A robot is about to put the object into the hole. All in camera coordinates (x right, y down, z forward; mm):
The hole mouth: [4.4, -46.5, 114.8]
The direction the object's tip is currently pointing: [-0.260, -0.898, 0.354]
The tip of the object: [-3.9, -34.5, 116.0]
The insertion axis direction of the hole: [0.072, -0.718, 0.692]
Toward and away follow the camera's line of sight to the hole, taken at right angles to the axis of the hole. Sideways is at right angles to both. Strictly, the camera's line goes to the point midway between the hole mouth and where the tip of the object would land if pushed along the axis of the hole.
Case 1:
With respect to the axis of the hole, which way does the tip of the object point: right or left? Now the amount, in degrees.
left, 22°
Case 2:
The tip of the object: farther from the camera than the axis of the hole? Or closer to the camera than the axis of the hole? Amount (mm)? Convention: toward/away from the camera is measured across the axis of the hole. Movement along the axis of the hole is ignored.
farther, 10 mm
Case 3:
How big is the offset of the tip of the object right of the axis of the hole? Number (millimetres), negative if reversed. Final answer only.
-6
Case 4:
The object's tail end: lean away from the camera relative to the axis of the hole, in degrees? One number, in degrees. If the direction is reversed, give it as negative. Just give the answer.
20
